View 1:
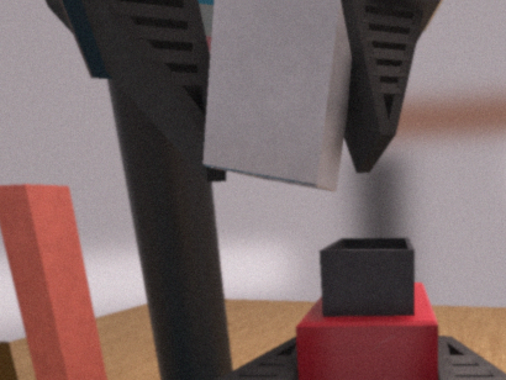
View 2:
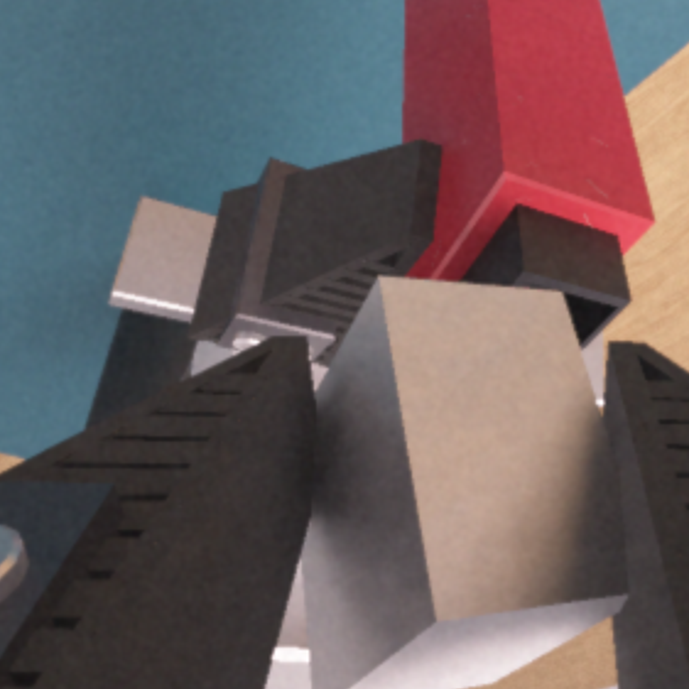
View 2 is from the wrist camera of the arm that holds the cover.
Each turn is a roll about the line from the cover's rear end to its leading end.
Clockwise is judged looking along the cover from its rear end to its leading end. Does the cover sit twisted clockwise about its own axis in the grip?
Yes

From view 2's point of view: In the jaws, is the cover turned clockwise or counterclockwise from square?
Clockwise

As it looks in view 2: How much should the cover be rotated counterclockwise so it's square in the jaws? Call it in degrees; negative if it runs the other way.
+26.6

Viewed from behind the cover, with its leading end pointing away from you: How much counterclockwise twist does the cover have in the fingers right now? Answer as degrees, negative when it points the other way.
-26.6
